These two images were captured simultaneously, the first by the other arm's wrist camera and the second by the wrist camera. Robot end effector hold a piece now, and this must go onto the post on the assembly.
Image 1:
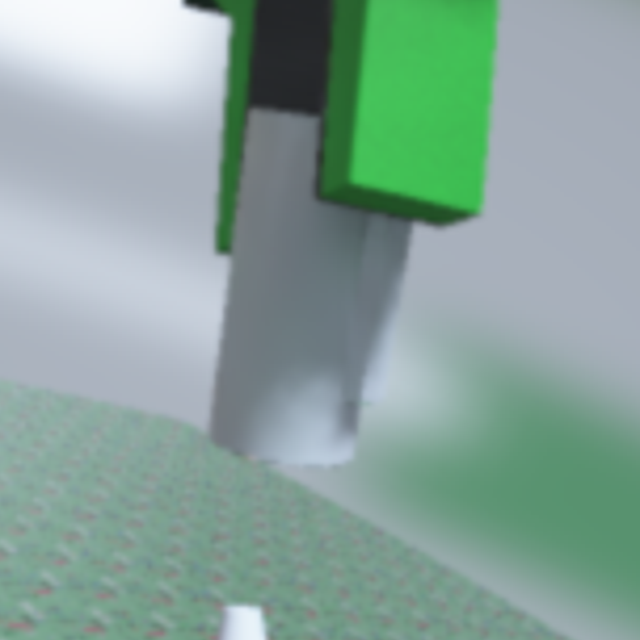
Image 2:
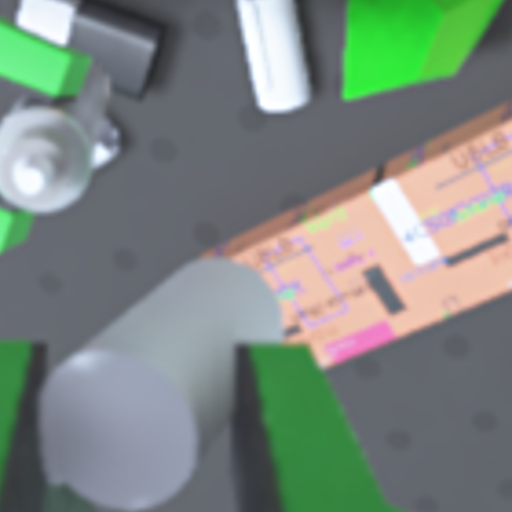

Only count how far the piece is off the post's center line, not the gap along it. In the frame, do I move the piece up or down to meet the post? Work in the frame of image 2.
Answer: up
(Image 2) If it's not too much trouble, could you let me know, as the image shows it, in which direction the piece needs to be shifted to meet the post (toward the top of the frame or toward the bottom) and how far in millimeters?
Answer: Toward the top of the frame, 14 mm
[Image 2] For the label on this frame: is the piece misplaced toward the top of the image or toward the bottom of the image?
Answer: Bottom
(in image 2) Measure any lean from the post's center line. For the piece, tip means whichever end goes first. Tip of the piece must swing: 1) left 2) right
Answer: 1
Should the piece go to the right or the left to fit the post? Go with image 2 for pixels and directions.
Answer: It should go to the left.
